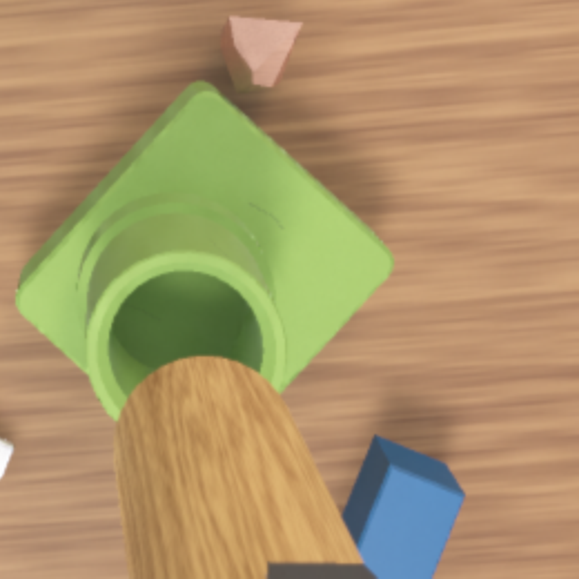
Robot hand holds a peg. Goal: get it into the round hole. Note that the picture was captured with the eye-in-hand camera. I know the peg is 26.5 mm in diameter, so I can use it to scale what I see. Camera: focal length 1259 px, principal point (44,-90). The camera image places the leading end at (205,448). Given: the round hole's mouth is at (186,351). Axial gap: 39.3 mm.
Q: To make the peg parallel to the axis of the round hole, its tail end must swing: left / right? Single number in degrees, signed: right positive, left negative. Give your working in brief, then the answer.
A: Leading end at (205,448)
30 mm back along its center line: (236,554)
If it were straight, that would be at (226,553)
The difference has a component of 10.0 px right
At about 8.33 px/mm, that's 10.0 / 8.33 = 1.2 mm
Its tail end leans asin(1.2 / 30) = 2° that way, so its leading end points left
Answer: -2
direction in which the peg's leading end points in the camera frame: [0.00, 0.00, 1.00]
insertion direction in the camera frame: [0.04, 0.00, 1.00]
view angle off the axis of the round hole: 19°
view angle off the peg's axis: 24°
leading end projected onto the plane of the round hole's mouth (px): (185,353)
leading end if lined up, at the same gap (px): (205,446)
